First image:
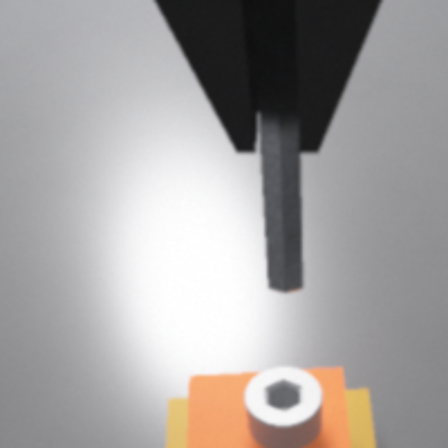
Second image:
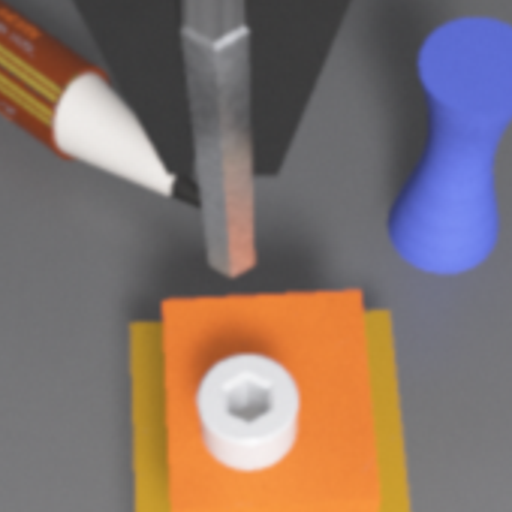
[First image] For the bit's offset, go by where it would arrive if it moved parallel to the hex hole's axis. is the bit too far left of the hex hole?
no

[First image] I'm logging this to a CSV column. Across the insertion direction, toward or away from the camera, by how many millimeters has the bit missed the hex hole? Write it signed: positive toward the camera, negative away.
2.4

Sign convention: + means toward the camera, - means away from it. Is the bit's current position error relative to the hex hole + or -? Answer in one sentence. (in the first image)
The error is +.

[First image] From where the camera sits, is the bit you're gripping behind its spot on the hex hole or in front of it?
In front

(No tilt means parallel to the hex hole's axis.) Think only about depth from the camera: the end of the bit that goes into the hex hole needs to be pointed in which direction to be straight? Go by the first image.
Away from the camera

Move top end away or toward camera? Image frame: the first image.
toward

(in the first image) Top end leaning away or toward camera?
away
